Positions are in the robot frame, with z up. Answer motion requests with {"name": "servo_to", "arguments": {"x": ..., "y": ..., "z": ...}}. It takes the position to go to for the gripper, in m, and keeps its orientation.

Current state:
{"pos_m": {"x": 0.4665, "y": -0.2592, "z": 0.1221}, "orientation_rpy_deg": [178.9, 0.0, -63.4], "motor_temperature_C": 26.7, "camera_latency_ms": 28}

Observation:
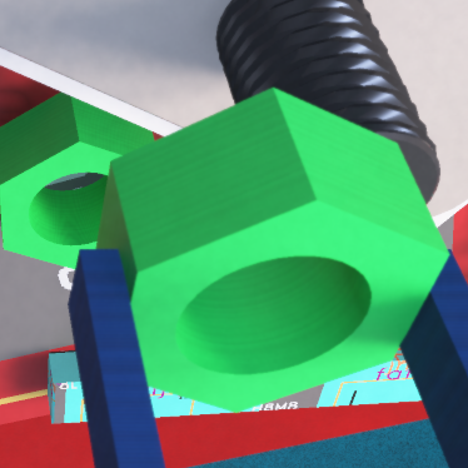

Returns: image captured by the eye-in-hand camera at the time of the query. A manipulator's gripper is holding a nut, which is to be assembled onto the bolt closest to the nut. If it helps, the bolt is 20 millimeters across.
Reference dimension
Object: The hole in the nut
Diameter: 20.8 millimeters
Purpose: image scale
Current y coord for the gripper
-0.2592 m

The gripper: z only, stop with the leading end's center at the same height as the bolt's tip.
{"name": "servo_to", "arguments": {"x": 0.4665, "y": -0.2592, "z": 0.1199}}

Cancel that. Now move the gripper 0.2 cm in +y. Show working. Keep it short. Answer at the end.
Now at {"x": 0.4665, "y": -0.2592, "z": 0.1221}
Move by {"x": 0.0000, "y": 0.0020, "z": 0.0000}
x: 0.4665 + 0.0000 = 0.4665
y: -0.2592 + 0.0020 = -0.2572
z: 0.1221 + 0.0000 = 0.1221
Answer: {"name": "servo_to", "arguments": {"x": 0.4665, "y": -0.2572, "z": 0.1221}}
